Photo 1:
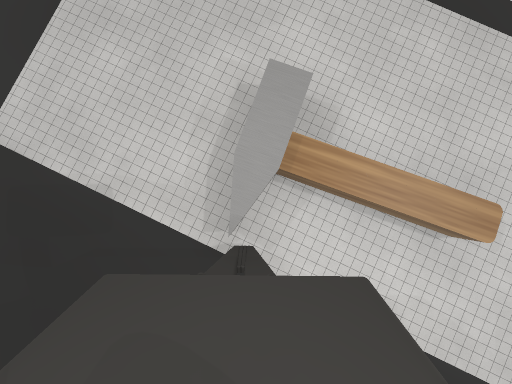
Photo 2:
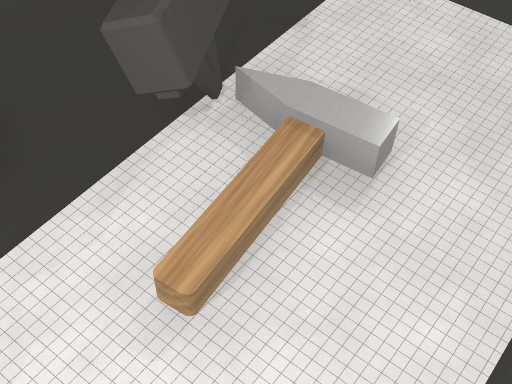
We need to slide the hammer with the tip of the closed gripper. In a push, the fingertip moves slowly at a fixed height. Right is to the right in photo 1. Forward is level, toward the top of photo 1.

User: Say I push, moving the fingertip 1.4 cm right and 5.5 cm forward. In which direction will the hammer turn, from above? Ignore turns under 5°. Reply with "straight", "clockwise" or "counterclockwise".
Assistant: clockwise

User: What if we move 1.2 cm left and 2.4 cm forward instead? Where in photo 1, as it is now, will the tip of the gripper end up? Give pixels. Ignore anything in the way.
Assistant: (228, 216)

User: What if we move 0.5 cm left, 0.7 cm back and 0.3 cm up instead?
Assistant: (235, 258)
